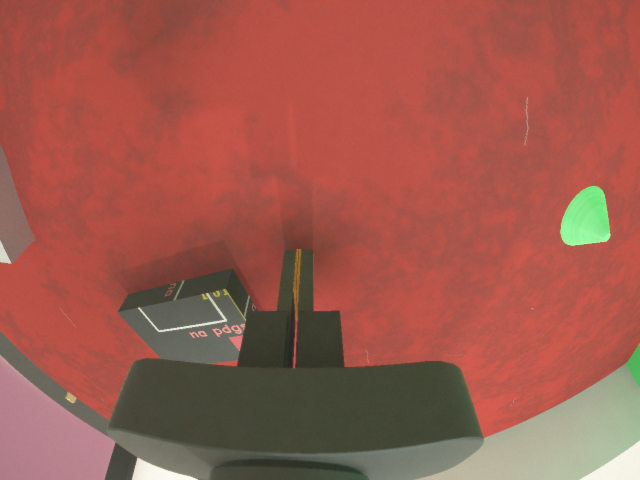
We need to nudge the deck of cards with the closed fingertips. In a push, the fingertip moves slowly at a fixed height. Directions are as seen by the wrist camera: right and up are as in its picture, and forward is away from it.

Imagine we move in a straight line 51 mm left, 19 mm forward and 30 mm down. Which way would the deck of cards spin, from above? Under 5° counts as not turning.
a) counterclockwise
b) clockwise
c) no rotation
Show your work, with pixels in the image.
The push goes from (299, 263) to (224, 305).
In the image, it goes mostly left.
The center of mass is at (194, 325). Projected to the push's height, it's at (196, 320).
The push's line passes through the center of mass.
Pushing left, through the center of mass, slides it with almost no turn.
Answer: c
